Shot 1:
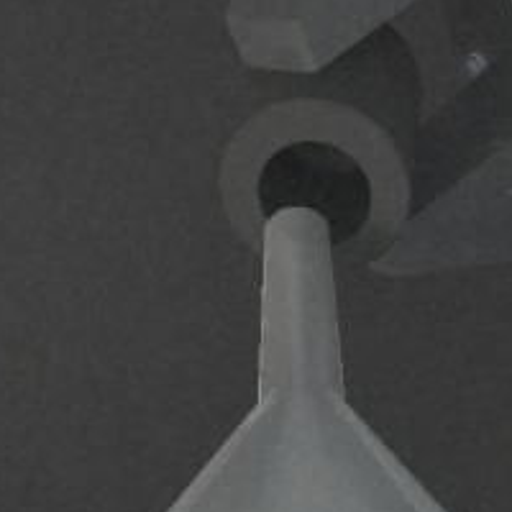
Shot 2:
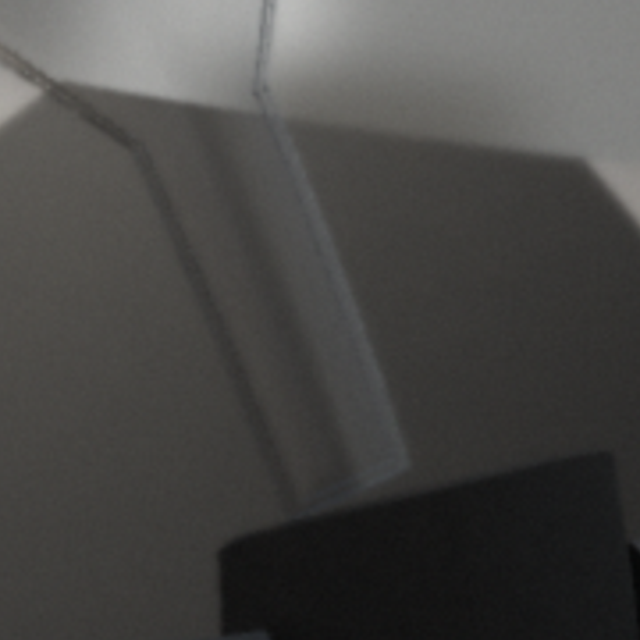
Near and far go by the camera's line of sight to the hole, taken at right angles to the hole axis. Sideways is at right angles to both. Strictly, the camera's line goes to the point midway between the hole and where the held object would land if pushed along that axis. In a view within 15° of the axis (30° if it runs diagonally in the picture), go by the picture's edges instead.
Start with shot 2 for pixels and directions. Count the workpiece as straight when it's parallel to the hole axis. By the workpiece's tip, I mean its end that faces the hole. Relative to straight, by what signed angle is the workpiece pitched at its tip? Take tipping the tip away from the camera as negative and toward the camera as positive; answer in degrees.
-10°
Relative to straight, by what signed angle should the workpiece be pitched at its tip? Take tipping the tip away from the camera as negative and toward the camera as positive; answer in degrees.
+10°
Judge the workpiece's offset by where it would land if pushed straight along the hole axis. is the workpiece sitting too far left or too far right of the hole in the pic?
too far left
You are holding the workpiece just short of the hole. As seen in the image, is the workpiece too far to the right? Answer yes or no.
No
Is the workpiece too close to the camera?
No.
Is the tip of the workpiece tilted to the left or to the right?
The tip is tilted to the right.
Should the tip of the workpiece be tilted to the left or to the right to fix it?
The tip should be tilted to the left.
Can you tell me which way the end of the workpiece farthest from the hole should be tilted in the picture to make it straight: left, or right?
Right
